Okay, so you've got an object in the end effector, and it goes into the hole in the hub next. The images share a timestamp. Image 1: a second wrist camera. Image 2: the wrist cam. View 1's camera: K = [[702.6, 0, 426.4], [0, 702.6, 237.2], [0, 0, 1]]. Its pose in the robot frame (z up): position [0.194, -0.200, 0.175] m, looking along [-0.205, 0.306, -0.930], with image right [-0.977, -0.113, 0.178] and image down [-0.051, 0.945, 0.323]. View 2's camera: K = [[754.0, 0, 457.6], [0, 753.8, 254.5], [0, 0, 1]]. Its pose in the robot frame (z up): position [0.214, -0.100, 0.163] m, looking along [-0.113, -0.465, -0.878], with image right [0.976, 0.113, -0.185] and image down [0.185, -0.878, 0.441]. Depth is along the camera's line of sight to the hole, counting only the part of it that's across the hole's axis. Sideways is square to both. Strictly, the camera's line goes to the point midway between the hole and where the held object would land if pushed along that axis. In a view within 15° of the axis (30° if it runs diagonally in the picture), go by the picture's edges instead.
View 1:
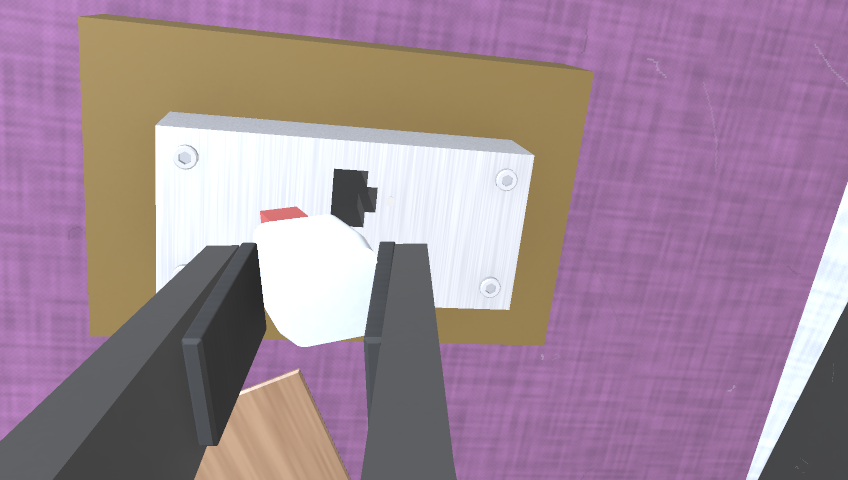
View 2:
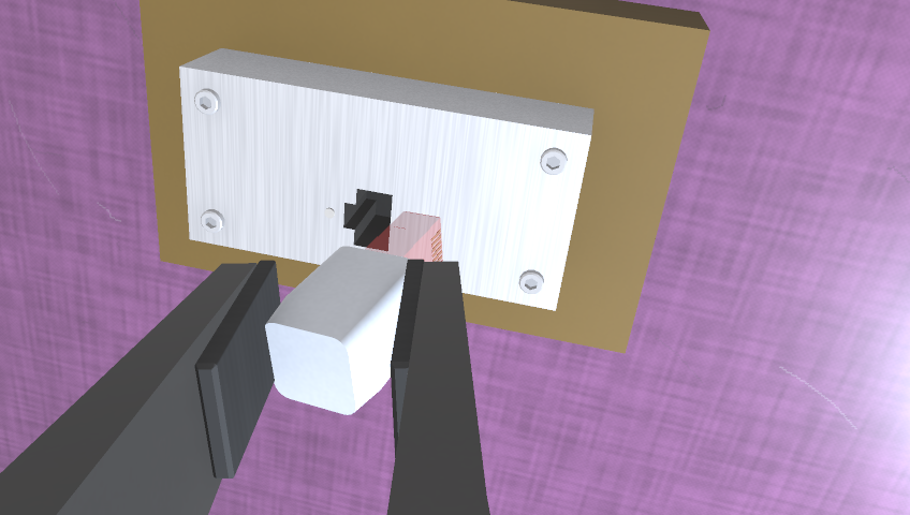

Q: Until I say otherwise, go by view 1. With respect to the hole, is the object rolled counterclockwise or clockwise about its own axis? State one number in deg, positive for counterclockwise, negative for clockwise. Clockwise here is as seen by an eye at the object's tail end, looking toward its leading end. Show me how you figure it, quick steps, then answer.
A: Across its leading end, its midline runs from (256, 242) to (304, 236)
Matched to the hole, that would run from (256, 239) to (304, 239)
So it's rolled about 8° counterclockwise
So: 8

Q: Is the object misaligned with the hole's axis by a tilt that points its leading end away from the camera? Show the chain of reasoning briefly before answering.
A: Leading end at (281, 239)
30 mm back along its center line: (324, 286)
If it were straight, that would be at (278, 308)
The difference has a component of 13.3 px toward the camera
At about 6.42 px/mm, that's 13.3 / 6.42 = 2.1 mm
Its tail end leans asin(2.1 / 30) = 4° that way, so its leading end points away from the camera
So: Yes

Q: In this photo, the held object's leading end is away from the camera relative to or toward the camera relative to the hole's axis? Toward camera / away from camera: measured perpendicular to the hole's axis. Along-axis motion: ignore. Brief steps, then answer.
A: View 1: leading end at (281, 239), hole at (348, 198)
View 2: leading end at (425, 244), hole at (372, 220)
Let g be the gap along the axis, d the offset away from view 1's camera, and s the offset to the right in view 1
s ≈ -13.6 mm
In view 1 it looks 4.0 mm out along the axis: 0.28 g + 0.95 d + 0.16 s = 4.0
In view 2 it looks -1.8 mm out along the axis: 0.49 g - 0.69 d + 0.53 s = -1.8
Solving: g = 14.3 mm, d = 2.3 mm
So: Away

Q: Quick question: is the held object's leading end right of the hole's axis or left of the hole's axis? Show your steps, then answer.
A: Leading end at (281, 239), hole at (348, 198)
Gap along the axis ≈ 14.3 mm
Pushed straight in, it lands at (282, 216)
Its miss has a component of 68.4 px left
Scale that way ≈ 5.01 px/mm
Offset = 68.4 / 5.01 = 13.7 mm
So: Left

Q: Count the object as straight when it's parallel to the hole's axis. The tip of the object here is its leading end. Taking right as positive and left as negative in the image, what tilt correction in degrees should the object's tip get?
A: 13°

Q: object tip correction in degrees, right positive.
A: 13

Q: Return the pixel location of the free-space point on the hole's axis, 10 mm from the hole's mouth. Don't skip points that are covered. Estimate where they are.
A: (352, 212)

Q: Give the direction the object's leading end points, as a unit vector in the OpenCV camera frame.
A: [-0.39, -0.22, 0.89]

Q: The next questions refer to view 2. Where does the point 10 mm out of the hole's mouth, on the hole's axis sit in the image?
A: (356, 243)

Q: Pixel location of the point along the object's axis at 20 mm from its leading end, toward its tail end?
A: (366, 307)

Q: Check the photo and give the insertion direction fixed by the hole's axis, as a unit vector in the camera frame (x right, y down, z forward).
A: [0.18, -0.44, 0.88]

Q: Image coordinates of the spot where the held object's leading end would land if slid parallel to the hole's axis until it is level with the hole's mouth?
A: (442, 211)
